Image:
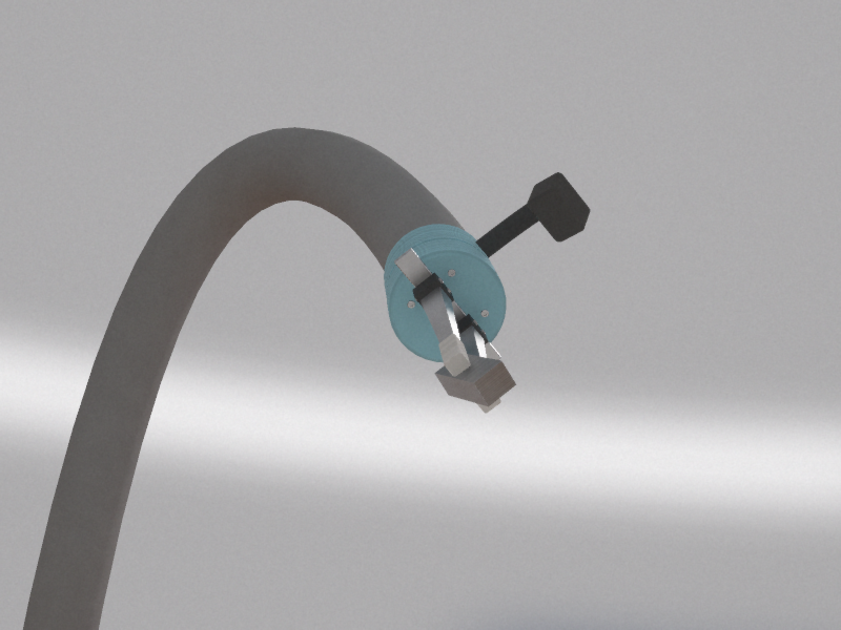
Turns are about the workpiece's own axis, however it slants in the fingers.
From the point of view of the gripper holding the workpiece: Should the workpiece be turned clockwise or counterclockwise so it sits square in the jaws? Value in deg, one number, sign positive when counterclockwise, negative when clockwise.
-8
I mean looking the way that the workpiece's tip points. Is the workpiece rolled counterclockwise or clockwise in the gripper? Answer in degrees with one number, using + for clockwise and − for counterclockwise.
-8
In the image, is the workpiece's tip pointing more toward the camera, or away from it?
Toward
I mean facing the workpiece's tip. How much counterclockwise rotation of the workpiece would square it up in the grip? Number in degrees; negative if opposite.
8
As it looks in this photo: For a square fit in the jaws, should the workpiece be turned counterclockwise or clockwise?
Counterclockwise
